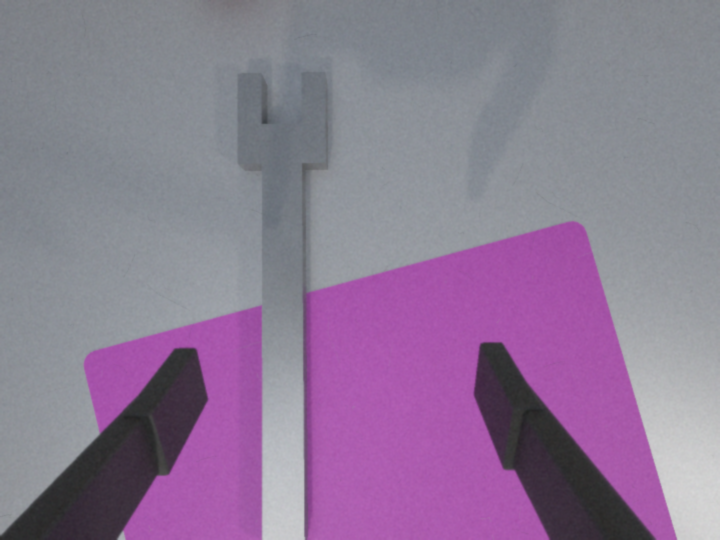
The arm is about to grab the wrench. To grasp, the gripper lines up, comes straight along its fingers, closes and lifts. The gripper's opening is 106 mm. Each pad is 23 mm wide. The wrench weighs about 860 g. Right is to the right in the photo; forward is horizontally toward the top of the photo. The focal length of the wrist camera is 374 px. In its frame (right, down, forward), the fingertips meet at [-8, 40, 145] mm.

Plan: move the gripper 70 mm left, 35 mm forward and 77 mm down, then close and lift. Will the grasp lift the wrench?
Yes.
